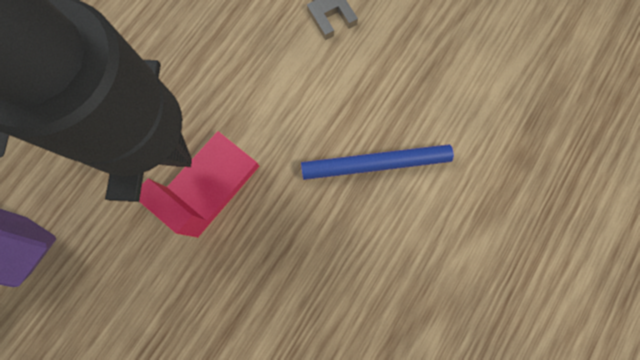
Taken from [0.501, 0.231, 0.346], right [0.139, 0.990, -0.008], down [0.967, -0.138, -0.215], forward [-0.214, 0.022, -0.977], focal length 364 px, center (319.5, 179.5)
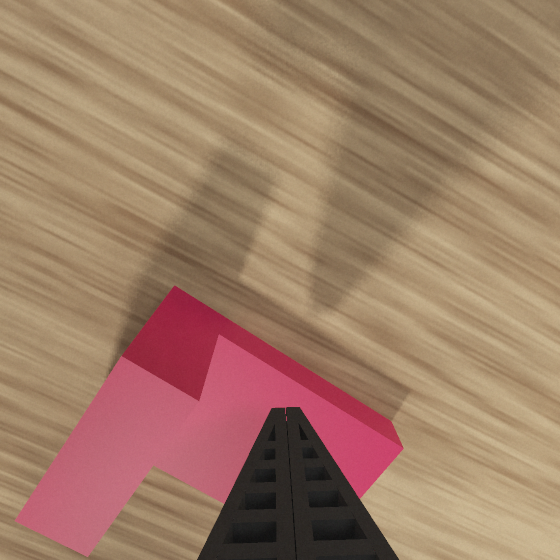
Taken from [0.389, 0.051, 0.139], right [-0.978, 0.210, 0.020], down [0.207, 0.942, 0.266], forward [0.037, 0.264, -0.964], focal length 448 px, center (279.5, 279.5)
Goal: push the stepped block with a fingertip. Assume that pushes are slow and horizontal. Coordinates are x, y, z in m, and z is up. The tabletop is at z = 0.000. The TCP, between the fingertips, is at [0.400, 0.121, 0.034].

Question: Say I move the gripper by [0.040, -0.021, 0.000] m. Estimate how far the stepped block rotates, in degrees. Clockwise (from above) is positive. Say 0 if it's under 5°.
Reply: -30

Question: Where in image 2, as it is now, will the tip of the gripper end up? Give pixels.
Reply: [117, 392]
